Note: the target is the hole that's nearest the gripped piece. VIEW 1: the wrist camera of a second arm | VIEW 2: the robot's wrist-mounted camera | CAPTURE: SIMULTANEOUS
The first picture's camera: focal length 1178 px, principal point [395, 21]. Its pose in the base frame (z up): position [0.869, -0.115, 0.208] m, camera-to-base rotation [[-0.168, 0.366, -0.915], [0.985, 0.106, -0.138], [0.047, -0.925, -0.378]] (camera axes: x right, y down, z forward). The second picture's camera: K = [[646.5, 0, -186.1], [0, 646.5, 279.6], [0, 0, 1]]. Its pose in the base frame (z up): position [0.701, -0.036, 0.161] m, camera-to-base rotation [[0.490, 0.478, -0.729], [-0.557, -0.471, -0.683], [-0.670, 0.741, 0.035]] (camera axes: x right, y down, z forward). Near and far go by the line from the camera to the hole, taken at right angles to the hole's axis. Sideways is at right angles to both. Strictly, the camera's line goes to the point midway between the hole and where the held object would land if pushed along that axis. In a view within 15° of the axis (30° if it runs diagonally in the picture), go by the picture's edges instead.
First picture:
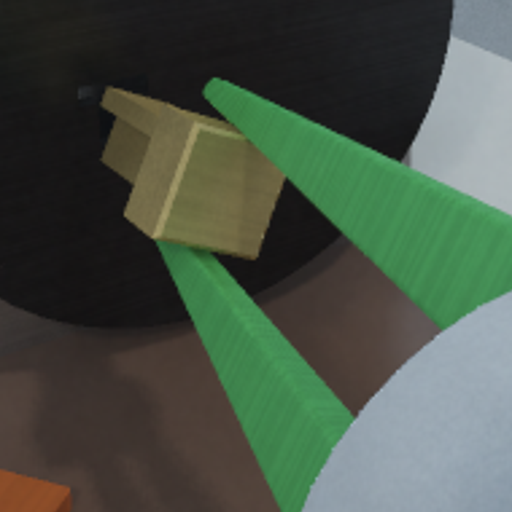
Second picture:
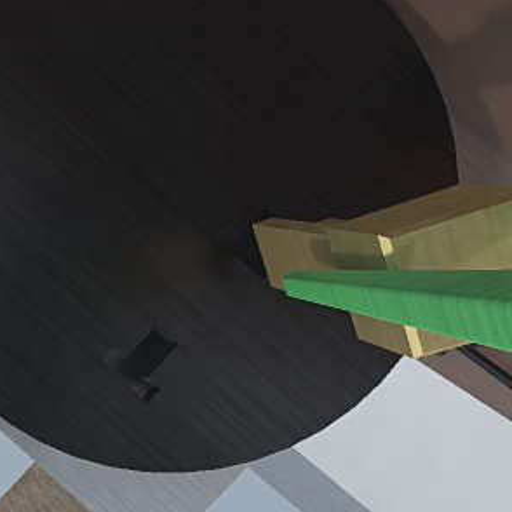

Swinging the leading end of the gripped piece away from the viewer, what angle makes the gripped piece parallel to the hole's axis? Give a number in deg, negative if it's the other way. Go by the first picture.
-9
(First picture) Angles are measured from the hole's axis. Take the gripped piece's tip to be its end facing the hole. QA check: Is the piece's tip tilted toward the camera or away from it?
The tip is tilted 9° away from the camera.
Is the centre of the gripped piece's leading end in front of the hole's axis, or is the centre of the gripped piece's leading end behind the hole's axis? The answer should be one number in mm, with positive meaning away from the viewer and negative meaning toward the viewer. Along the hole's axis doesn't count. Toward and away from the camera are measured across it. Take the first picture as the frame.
-3
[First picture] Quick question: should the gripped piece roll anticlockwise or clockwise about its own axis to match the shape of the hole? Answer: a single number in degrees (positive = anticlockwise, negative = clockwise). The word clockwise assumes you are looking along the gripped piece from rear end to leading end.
27
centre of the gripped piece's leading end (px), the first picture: [126, 128]
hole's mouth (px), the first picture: [114, 112]
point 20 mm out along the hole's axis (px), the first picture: [147, 146]
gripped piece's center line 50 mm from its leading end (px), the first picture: [218, 188]
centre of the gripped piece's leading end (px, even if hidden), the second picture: [294, 243]
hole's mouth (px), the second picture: [261, 234]
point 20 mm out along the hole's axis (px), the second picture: [315, 230]
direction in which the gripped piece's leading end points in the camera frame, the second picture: [0.15, -0.16, 0.98]
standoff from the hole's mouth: 13 mm
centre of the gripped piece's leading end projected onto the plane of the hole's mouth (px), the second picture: [262, 245]
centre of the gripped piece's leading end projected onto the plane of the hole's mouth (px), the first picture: [105, 107]
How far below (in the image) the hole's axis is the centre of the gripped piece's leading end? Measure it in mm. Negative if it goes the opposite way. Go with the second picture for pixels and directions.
3
